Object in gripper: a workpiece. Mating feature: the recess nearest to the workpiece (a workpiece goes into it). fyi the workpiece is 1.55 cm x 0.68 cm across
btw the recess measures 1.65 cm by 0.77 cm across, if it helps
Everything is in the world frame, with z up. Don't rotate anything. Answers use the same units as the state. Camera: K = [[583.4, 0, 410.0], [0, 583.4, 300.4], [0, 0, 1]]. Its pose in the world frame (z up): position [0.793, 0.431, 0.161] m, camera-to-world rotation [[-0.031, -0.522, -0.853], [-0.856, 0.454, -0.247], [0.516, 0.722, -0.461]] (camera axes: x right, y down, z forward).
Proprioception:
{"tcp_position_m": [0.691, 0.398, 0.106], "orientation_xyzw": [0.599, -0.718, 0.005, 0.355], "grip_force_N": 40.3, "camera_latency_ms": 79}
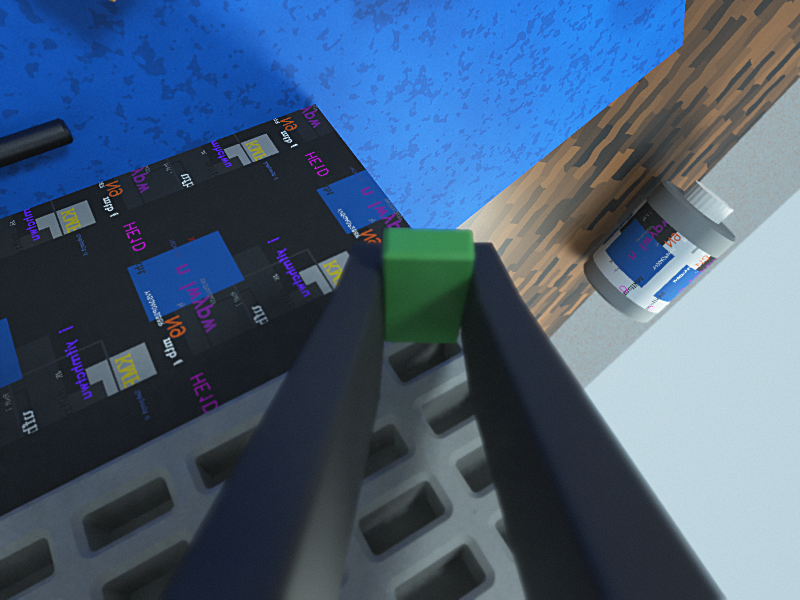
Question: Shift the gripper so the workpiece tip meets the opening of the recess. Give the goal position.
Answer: [0.681, 0.397, 0.107]
